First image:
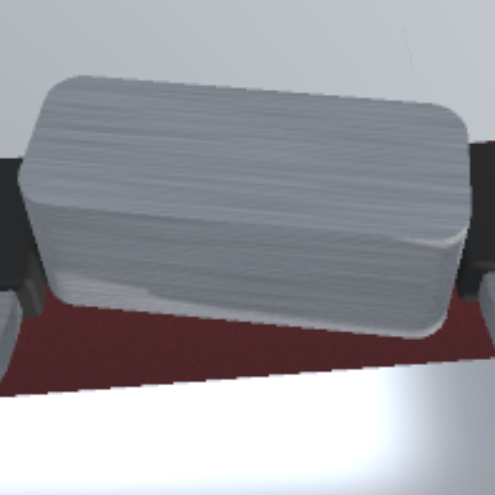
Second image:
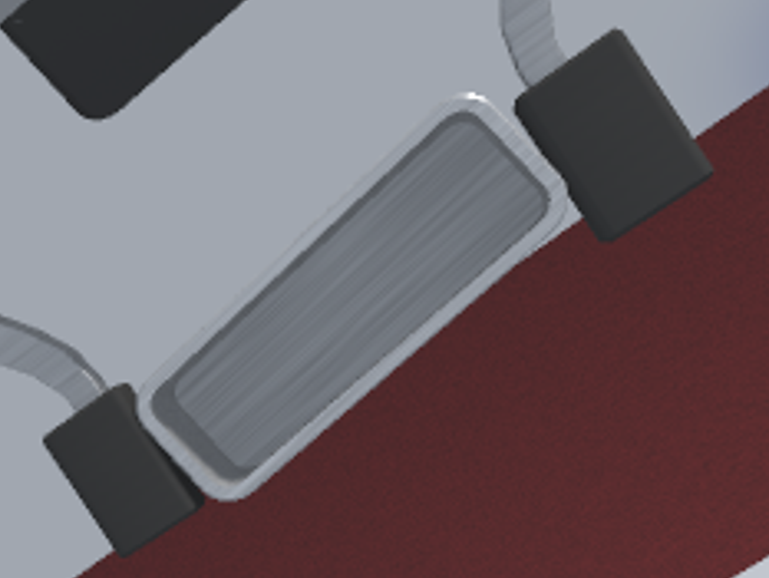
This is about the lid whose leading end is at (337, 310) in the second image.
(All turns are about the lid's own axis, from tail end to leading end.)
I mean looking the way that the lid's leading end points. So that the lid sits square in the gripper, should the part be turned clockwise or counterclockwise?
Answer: Counterclockwise
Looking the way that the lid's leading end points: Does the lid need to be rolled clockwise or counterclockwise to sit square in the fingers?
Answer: Counterclockwise
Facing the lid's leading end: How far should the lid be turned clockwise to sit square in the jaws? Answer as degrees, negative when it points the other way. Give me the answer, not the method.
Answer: 8
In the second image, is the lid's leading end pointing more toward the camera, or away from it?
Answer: Toward
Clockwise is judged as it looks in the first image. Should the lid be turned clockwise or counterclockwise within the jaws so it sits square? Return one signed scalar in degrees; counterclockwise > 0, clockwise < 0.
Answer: 8
